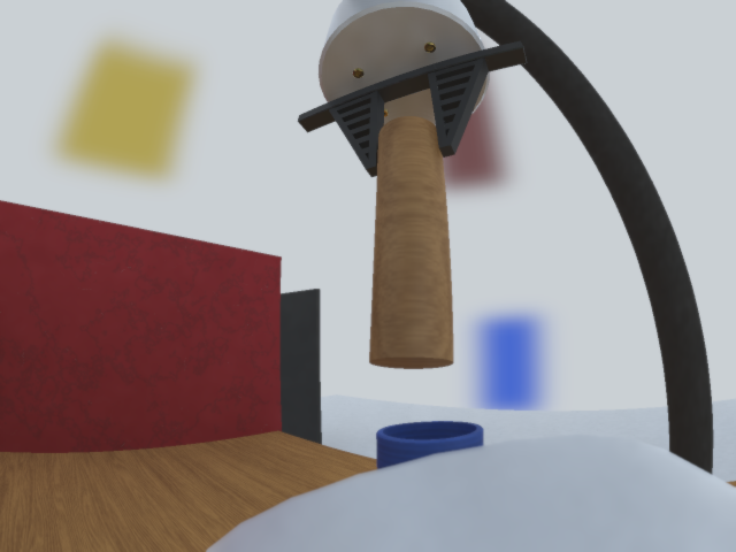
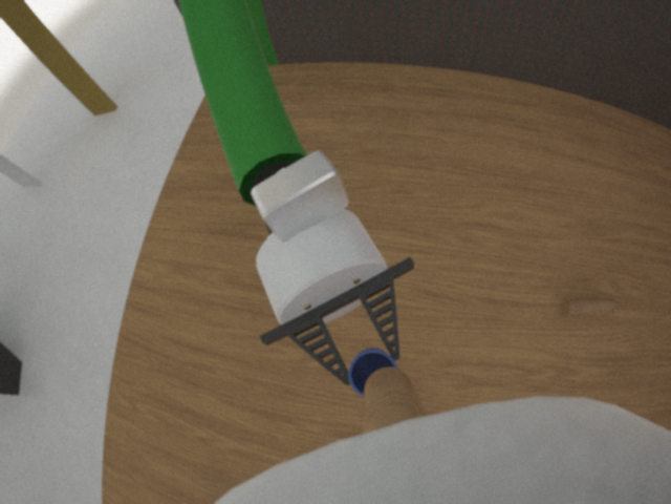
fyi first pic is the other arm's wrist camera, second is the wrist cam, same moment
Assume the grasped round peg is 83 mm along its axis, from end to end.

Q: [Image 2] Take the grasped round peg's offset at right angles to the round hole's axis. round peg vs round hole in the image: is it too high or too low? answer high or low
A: low
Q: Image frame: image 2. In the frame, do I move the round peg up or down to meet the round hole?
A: up
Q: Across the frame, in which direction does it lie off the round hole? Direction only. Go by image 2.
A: right
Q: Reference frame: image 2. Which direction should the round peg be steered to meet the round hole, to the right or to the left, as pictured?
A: It should be steered to the left.
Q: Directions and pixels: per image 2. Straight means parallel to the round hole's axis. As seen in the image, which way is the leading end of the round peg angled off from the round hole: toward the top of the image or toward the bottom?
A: top
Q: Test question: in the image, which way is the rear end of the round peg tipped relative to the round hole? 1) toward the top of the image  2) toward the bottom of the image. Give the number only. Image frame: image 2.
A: 2
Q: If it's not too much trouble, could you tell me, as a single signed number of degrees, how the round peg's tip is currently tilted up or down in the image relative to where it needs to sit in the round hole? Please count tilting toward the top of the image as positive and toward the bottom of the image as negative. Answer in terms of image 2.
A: +9°
